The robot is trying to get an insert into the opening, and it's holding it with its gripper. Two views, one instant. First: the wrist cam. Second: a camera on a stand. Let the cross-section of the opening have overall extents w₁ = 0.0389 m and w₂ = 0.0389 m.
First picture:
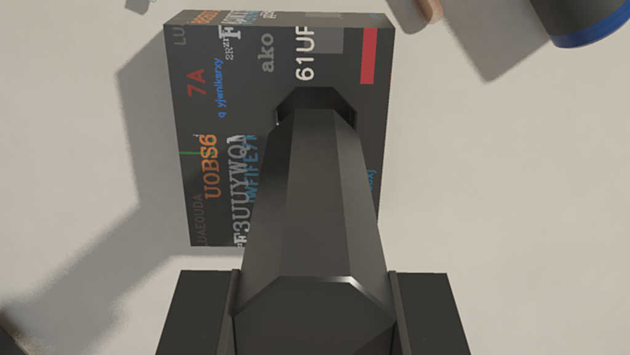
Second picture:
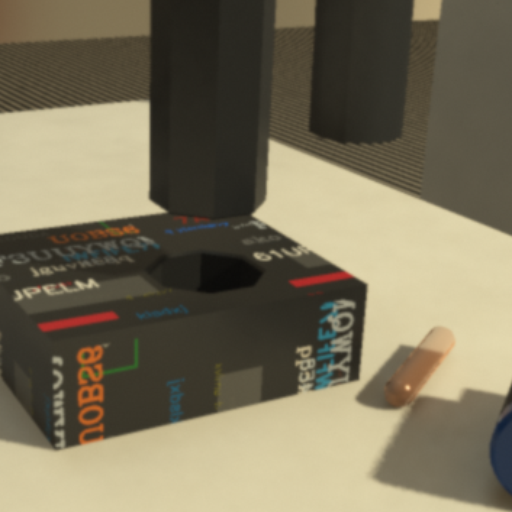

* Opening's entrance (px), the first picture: (313,128)
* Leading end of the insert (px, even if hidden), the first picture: (313,150)
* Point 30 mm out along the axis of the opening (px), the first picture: (313,155)
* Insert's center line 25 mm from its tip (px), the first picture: (313,177)
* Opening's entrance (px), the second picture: (205,270)
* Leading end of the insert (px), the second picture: (208,201)
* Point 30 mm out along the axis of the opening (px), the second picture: (207,190)
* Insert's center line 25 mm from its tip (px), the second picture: (210,132)
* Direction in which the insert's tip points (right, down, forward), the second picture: [-0.05, 0.92, 0.38]
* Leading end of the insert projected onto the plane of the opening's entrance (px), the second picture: (206,270)
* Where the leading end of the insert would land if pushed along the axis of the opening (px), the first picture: (313,127)
